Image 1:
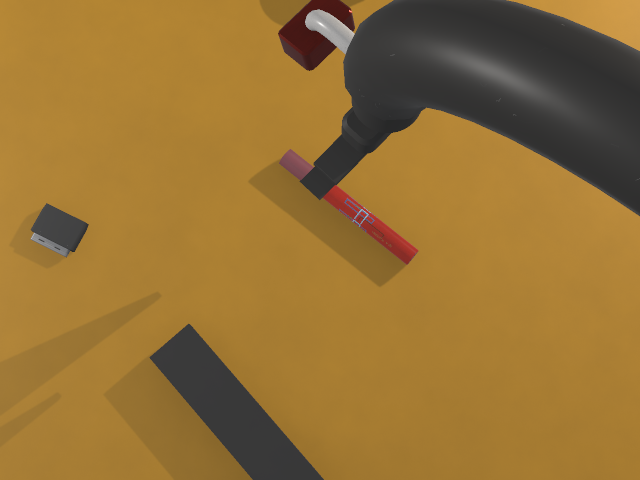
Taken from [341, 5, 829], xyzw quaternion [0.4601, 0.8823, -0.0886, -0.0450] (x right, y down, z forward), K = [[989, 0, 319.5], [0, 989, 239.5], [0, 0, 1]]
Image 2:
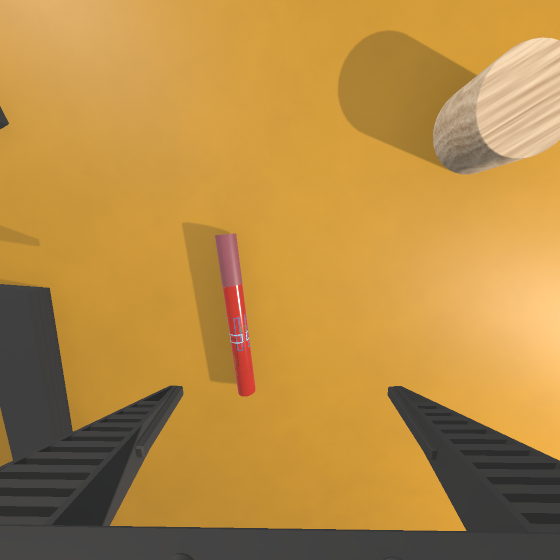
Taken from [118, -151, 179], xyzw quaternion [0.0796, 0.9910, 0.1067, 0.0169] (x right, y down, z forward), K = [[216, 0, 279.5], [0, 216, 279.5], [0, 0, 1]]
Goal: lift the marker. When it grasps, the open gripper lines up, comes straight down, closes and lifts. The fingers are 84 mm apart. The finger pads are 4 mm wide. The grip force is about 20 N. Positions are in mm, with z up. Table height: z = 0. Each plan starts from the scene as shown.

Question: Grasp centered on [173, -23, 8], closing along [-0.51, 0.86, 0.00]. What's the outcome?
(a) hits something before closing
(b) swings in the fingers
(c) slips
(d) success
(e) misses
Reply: c

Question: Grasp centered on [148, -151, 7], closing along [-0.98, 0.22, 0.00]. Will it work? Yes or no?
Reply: Yes

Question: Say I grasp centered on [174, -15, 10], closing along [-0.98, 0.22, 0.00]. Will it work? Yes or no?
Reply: No

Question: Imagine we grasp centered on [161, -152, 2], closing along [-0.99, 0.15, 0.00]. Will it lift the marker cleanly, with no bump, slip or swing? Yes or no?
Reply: Yes

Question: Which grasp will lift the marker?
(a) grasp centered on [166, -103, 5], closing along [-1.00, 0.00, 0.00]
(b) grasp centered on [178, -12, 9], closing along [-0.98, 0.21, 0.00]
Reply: (a)
